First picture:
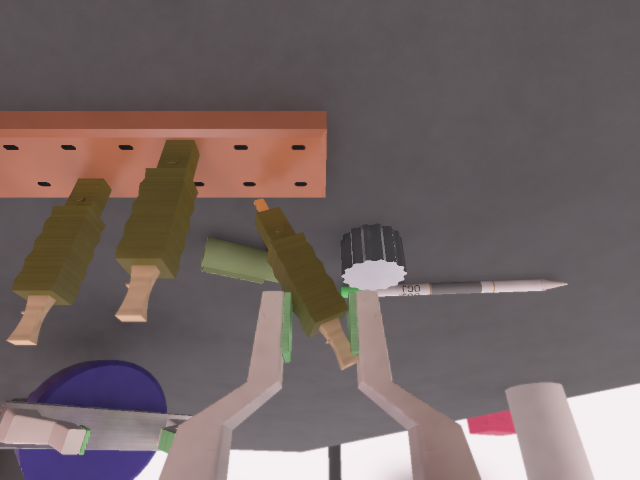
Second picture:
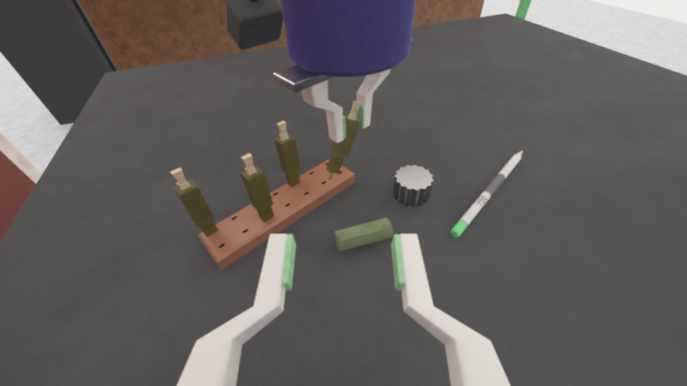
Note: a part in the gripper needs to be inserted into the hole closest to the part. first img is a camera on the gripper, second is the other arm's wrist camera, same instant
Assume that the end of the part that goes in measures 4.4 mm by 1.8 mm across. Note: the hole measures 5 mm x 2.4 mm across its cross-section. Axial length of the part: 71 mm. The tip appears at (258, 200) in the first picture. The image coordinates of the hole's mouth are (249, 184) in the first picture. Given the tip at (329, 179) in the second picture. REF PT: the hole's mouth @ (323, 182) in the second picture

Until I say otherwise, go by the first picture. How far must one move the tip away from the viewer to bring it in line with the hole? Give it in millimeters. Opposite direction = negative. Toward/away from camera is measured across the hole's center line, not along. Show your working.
The first picture: tip at (258, 200), hole at (249, 184)
The second picture: tip at (329, 179), hole at (323, 182)
Let g be the gap along the axis, d the offset away from the first picture's camera, and s the offset to the right in the first picture
s ≈ 4.4 mm
In the first picture it looks 5.8 mm out along the axis: 0.74 g + 0.67 d - 0.01 s = 5.8
In the second picture it looks 2.6 mm out along the axis: 0.74 g - 0.63 d + 0.25 s = 2.6
Solving: g = 4.9 mm, d = 3.3 mm
So: -3.3
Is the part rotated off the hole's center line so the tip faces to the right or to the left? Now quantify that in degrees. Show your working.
Tip at (258, 200)
50 mm back along its center line: (318, 306)
If it were straight, that would be at (243, 322)
The difference has a component of 72.0 px to the right
At about 3.09 px/mm, that's 72.0 / 3.09 = 23.3 mm
Its rear end leans asin(23.3 / 50) = 28° that way, so its tip points to the left
So: Left, 28 degrees
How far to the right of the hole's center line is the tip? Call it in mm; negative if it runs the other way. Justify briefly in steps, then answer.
Tip at (258, 200), hole at (249, 184)
Gap along the axis ≈ 4.9 mm
Pushed straight in, it lands at (259, 191)
Its miss has a component of 11.3 px to the right
Scale that way ≈ 2.57 px/mm
Offset = 11.3 / 2.57 = 4.4 mm
So: 4.4
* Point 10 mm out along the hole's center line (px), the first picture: (246, 203)
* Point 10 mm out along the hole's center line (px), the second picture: (322, 174)
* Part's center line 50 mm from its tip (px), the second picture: (348, 127)
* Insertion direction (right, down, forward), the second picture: [0.04, 0.71, 0.70]
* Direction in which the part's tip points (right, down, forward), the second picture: [-0.34, 0.84, 0.42]
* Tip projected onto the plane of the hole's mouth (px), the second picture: (329, 183)
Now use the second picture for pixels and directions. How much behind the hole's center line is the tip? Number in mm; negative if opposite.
-1.5
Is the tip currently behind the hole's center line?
No
